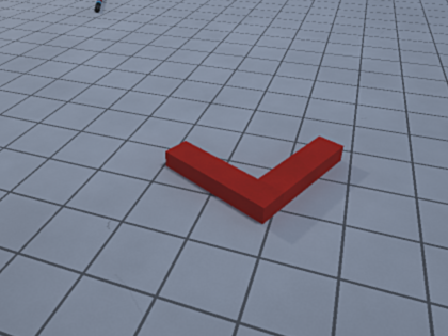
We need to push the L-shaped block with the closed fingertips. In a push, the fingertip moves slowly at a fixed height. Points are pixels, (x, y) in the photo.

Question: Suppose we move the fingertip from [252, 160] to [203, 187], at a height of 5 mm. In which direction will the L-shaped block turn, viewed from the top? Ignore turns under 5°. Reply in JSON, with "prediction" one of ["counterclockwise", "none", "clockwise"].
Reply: {"prediction": "counterclockwise"}
